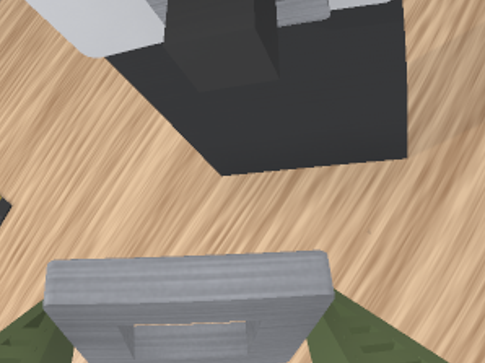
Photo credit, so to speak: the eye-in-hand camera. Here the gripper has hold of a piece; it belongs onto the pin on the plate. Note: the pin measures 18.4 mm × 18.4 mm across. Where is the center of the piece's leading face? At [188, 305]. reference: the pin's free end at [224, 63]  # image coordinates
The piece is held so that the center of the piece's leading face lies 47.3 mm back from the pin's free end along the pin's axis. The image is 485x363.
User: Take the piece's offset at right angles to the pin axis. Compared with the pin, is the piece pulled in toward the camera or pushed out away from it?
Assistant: Pushed out
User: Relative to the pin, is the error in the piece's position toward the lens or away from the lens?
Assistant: Away from the lens
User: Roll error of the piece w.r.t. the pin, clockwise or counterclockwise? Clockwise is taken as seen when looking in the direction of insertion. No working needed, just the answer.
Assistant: Clockwise
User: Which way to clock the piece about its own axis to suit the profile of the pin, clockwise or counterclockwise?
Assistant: Counterclockwise
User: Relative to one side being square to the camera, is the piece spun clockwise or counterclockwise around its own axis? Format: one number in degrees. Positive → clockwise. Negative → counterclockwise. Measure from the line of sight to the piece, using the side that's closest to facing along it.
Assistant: 0
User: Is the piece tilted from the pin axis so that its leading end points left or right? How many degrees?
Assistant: Left, 5°
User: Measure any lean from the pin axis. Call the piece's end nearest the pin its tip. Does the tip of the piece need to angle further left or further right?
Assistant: Further right
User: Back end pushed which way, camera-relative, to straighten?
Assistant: Away from the camera.
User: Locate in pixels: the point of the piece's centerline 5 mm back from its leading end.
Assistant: [189, 332]
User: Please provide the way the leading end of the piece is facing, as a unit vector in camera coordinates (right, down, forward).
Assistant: [-0.03, -0.85, 0.52]
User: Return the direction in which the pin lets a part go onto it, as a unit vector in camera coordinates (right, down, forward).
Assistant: [0.05, -0.95, 0.30]
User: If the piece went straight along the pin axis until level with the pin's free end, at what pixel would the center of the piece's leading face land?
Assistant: [201, 75]
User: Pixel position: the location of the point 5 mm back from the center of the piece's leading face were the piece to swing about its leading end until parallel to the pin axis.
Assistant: [187, 333]
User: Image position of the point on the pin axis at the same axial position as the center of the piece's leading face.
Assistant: [216, 303]
